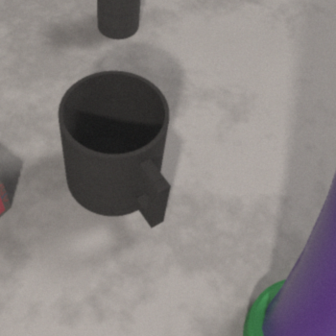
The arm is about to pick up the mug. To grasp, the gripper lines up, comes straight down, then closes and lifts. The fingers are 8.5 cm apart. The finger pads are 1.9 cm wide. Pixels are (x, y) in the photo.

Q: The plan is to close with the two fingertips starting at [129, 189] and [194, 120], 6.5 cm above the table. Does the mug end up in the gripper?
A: Yes
